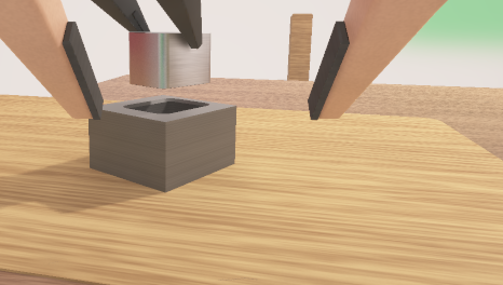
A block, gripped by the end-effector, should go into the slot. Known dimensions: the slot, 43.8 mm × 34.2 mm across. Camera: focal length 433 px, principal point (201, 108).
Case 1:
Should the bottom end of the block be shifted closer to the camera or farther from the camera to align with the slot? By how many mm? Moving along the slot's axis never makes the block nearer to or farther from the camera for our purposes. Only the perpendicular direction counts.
Can't tell exactly from this view: probably between 4.0 mm closer and 13.0 mm farther. I'd look again from closer, or from another side.

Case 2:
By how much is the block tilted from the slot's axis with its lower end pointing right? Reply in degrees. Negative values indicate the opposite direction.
0

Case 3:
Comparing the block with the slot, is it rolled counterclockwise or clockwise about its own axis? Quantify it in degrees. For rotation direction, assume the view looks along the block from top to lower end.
4 degrees clockwise
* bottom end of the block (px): (170, 83)
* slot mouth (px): (167, 105)
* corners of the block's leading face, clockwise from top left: (126, 83), (176, 78), (213, 82), (163, 89)
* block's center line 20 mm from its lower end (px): (170, 50)
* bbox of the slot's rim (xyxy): [121, 98, 210, 114]
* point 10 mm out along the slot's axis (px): (167, 89)
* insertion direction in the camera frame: [-0.02, 0.98, 0.18]
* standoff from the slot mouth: 14.0 mm
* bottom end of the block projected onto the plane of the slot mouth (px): (170, 105)
